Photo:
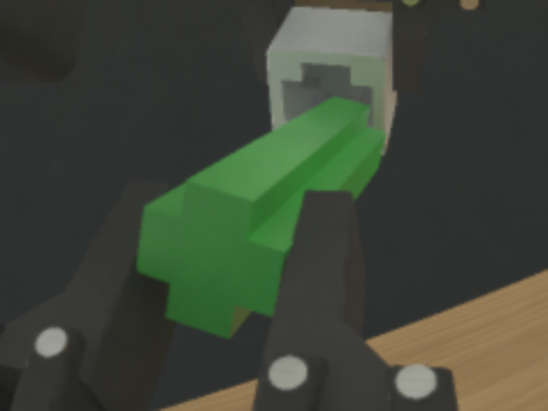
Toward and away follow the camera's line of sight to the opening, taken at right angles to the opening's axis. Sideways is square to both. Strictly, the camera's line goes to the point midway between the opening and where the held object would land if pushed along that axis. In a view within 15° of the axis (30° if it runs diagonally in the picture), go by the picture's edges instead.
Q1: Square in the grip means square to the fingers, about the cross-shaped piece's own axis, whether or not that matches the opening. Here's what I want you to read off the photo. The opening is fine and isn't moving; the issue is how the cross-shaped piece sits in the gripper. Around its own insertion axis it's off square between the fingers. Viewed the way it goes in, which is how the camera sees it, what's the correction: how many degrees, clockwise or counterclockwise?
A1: 14 degrees counterclockwise
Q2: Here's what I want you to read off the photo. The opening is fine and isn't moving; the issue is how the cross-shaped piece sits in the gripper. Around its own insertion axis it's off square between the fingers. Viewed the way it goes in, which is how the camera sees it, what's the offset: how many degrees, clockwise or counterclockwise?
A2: 14 degrees clockwise
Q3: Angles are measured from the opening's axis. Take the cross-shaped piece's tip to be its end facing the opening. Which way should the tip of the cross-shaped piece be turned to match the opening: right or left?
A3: Left
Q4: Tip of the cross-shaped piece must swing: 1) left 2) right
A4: 1
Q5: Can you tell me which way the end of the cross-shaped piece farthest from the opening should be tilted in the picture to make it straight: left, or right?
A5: Right
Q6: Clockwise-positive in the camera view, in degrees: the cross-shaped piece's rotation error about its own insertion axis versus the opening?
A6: 10°
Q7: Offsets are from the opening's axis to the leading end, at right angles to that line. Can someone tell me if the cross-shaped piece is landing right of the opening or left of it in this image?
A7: It's landing right of it.
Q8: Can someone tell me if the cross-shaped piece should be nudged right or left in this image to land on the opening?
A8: It should be nudged left.
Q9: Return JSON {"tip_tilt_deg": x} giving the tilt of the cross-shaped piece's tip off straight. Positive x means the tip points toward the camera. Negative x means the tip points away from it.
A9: {"tip_tilt_deg": -23}
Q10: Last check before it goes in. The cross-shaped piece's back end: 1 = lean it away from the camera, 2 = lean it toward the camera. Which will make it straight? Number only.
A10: 1
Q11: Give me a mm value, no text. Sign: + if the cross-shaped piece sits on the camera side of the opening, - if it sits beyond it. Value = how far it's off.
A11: -5.8
